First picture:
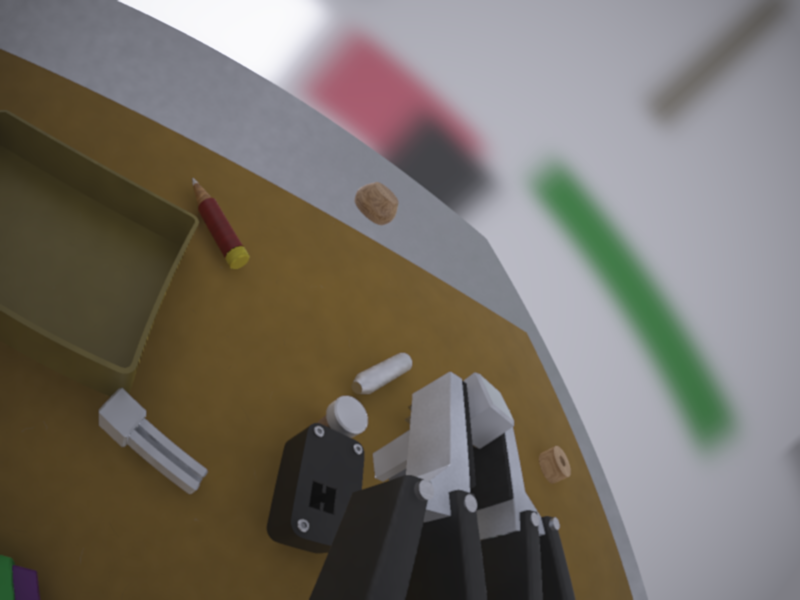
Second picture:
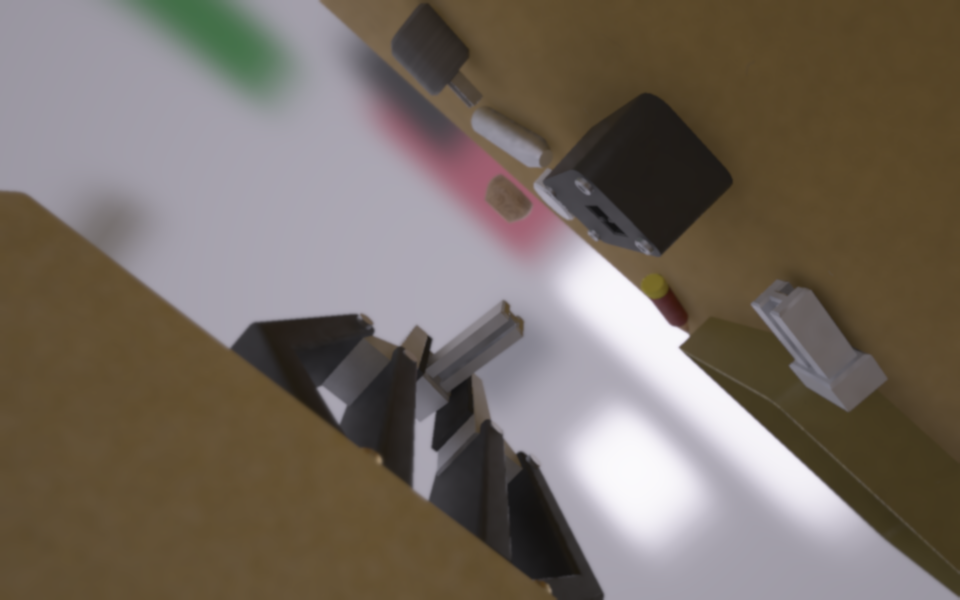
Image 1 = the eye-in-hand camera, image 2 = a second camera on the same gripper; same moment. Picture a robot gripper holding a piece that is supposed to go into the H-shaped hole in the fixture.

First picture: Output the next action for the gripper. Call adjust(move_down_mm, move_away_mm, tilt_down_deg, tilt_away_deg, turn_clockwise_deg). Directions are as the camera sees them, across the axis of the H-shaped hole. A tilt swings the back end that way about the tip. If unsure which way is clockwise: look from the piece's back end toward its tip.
adjust(0.9, -0.3, 6, -12, 0)
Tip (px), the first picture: [383, 471]
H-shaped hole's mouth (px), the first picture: [323, 497]
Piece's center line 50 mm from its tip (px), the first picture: [494, 399]
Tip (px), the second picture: [514, 316]
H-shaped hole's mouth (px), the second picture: [606, 221]
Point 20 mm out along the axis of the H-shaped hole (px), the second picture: [561, 267]
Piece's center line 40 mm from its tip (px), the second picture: [430, 380]
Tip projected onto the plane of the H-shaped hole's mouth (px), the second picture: [605, 221]
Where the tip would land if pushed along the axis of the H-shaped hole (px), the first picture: [323, 495]
